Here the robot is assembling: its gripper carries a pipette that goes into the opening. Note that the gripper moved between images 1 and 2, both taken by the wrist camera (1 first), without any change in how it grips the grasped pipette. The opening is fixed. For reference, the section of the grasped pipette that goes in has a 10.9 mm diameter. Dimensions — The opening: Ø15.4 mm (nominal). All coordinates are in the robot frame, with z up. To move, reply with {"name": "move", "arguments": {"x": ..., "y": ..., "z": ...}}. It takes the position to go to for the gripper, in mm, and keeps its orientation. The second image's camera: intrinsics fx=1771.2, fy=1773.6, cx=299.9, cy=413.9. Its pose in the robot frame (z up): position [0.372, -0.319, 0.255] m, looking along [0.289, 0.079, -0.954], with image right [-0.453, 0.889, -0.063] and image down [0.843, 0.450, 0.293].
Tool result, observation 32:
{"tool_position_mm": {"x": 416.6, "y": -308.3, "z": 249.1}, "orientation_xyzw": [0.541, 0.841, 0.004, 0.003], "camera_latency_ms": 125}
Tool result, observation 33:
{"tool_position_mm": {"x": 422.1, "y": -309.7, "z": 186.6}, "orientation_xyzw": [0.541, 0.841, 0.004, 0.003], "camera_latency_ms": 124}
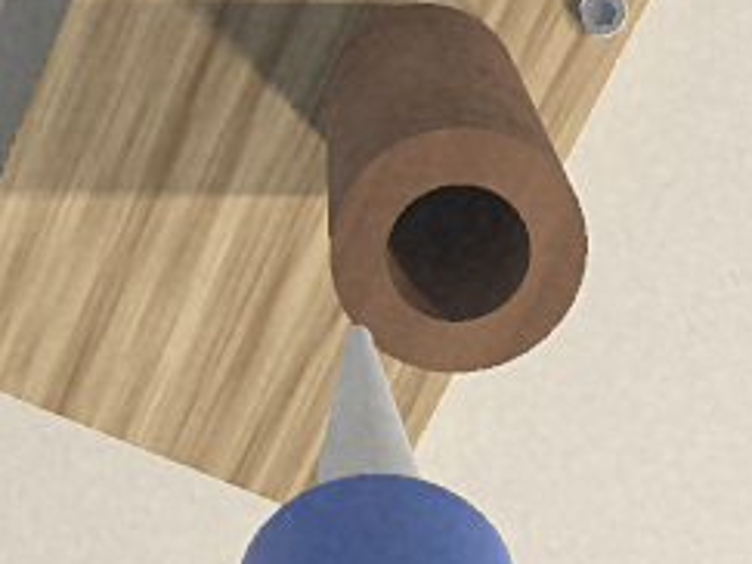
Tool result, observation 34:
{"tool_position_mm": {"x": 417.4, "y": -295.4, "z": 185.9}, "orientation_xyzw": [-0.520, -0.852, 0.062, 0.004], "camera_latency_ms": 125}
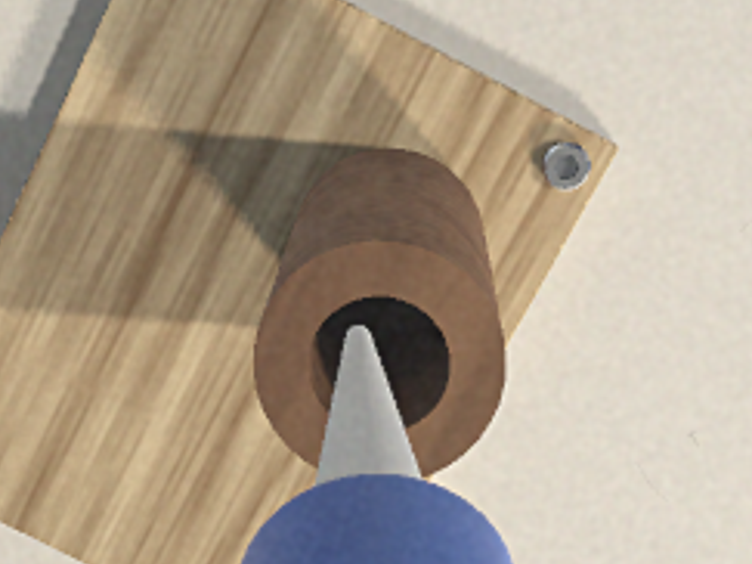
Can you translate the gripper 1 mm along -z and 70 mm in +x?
{"name": "move", "arguments": {"x": 487.4, "y": -295.4, "z": 184.9}}
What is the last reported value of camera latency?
125 ms
